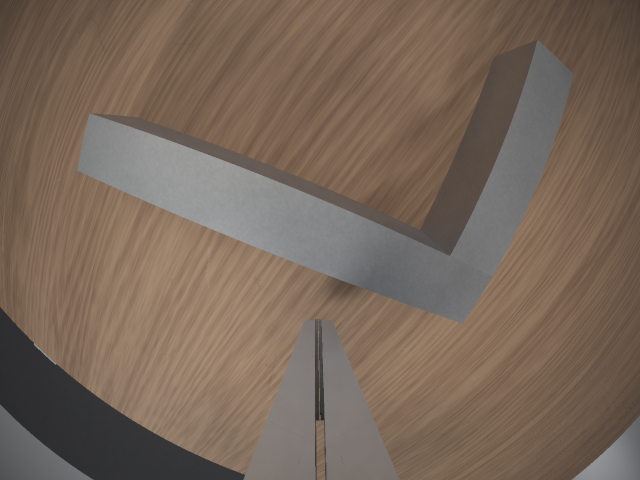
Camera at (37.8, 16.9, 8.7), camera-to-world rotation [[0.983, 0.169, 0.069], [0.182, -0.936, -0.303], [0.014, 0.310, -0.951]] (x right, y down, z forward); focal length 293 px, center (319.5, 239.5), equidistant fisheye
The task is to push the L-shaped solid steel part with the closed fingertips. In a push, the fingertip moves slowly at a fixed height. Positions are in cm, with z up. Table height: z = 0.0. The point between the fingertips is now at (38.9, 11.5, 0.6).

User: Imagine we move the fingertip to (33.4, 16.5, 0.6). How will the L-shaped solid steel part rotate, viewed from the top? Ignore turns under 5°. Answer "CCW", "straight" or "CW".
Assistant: CW
